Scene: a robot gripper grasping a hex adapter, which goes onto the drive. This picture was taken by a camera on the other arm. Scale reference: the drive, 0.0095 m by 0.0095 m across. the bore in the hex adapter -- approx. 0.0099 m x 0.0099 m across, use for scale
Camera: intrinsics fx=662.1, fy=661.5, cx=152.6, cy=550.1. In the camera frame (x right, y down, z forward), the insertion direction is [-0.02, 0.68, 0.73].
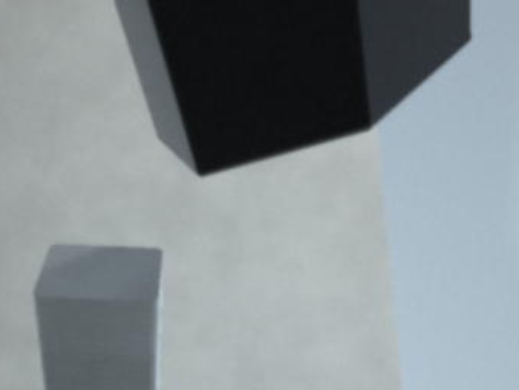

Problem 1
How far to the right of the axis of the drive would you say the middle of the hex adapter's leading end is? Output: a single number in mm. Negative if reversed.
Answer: 15

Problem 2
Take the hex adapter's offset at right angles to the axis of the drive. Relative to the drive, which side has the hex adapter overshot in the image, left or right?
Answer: Right

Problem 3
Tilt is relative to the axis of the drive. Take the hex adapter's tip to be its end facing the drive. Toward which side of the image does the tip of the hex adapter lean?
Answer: Right

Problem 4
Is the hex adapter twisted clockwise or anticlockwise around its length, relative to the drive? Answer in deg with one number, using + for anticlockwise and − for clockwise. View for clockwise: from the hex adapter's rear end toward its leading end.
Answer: -13

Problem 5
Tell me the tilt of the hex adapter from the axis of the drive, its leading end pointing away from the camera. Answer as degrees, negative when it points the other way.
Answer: 3

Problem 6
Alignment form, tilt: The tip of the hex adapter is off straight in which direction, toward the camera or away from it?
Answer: The tip is off straight by 3° away from the camera.

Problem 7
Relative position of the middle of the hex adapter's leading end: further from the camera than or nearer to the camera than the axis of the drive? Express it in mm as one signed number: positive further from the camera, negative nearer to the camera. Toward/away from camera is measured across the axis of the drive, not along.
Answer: 9

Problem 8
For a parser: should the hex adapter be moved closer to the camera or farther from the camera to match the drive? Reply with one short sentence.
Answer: It should be moved closer to the camera.

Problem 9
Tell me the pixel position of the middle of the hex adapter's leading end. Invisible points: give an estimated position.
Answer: (299, 98)

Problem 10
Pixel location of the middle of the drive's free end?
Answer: (101, 270)

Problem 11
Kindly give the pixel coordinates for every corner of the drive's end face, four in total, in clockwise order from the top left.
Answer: (50, 243), (163, 248), (158, 301), (31, 296)

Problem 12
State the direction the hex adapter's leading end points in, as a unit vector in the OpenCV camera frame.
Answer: [0.34, 0.62, 0.70]

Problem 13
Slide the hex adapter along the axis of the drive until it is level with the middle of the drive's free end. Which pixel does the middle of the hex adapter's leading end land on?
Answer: (278, 234)

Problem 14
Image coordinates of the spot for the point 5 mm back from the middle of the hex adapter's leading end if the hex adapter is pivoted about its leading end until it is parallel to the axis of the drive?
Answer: (312, 15)
